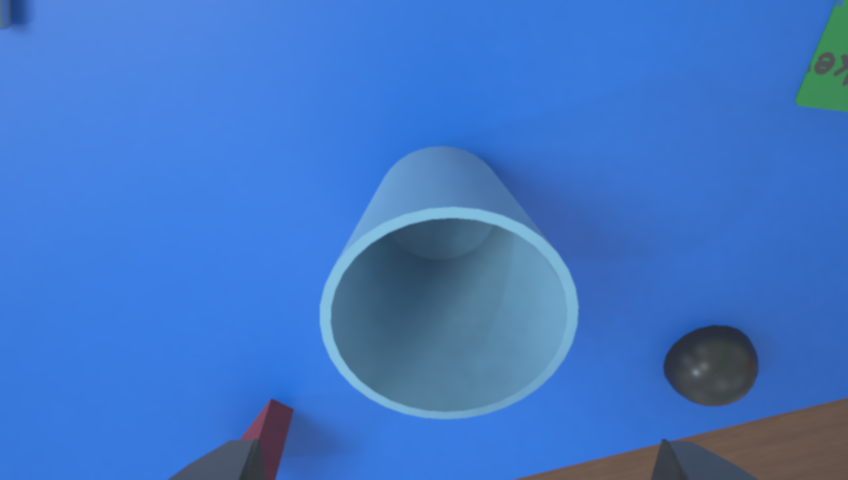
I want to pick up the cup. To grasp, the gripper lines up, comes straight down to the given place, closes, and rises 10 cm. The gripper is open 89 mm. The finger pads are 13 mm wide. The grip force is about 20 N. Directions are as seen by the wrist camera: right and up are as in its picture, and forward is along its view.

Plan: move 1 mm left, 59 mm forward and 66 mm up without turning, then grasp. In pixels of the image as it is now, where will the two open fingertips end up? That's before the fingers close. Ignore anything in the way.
(309, 189) and (580, 191)

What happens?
It slips out as the fingers close.
